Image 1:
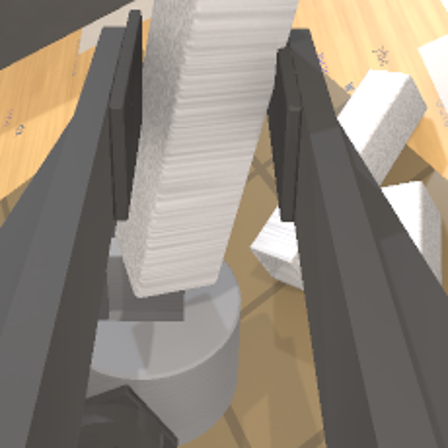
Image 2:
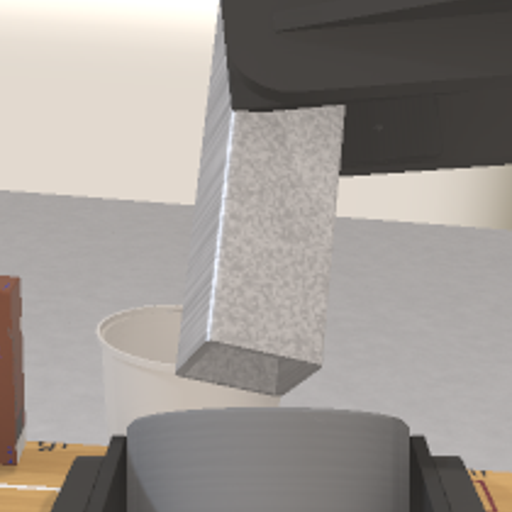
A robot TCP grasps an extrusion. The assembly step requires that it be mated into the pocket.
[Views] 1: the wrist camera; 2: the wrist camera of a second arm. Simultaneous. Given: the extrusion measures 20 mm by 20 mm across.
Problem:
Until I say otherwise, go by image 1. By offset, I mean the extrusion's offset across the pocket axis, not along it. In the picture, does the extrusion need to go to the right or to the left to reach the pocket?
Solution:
It needs to go to the left.
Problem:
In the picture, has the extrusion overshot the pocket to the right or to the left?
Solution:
It has overshot to the right.
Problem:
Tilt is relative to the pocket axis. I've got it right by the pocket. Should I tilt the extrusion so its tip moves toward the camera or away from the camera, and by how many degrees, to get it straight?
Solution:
Tip toward the camera, 6°
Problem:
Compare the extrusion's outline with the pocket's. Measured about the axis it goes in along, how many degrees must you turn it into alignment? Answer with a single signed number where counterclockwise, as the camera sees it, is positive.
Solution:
-20 degrees
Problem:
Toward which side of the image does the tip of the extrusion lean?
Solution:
Left
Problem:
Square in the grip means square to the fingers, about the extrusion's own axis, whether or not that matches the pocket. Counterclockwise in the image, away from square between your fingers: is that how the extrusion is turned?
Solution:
Yes
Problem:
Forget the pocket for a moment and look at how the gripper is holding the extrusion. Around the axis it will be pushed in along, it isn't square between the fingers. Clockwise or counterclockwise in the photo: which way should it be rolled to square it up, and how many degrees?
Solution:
clockwise, 20 degrees
